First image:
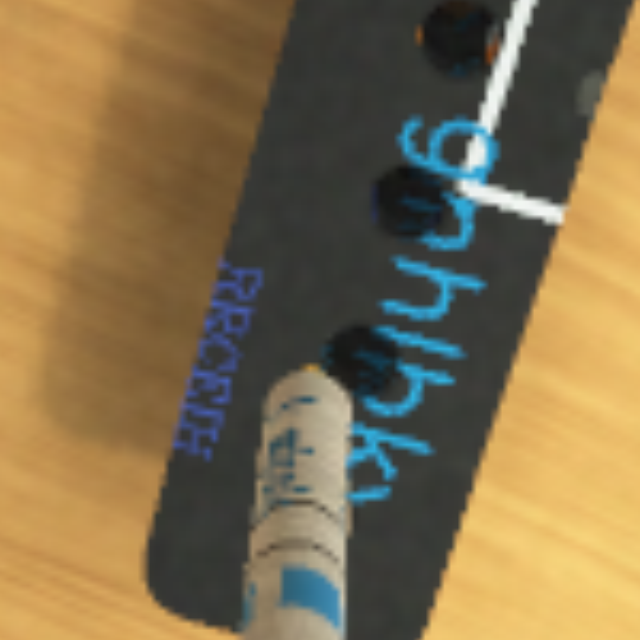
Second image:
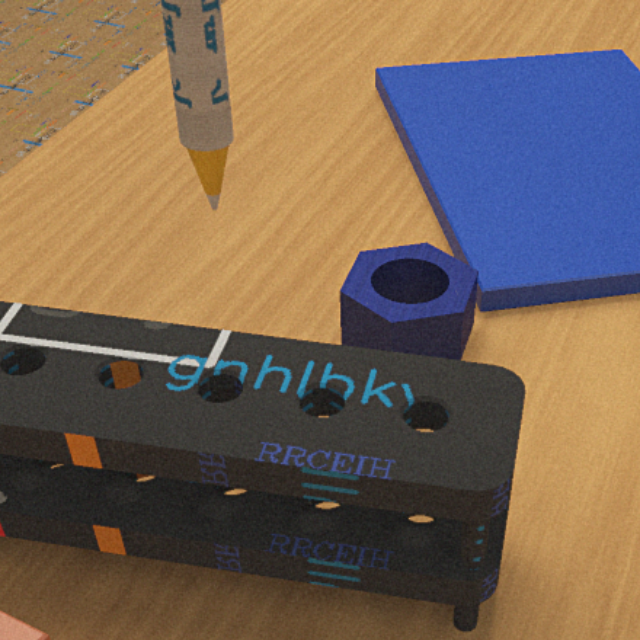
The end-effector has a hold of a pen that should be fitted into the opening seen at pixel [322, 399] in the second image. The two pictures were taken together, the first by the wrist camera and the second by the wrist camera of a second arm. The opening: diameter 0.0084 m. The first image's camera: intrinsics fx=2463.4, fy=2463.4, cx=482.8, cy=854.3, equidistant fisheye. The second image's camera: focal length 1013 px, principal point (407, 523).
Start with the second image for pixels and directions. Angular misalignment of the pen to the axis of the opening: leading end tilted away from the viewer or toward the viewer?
toward
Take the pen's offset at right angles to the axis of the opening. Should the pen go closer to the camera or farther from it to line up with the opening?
Farther
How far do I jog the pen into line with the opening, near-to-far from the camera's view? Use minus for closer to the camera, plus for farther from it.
+2 mm
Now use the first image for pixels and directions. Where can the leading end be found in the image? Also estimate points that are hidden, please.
(311, 368)
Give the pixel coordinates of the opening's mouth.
(359, 364)
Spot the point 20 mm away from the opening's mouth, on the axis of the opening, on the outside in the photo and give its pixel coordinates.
(351, 430)
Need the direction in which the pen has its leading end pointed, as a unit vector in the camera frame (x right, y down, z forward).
[-0.04, -0.53, 0.84]
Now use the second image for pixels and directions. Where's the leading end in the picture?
(214, 209)
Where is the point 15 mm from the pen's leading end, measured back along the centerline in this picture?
(203, 110)
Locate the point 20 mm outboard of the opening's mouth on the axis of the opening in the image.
(317, 309)
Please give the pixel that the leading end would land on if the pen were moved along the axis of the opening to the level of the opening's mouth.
(241, 412)
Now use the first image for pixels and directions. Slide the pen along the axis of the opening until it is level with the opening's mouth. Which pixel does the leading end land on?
(335, 238)
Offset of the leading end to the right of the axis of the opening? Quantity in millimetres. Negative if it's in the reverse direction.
-5
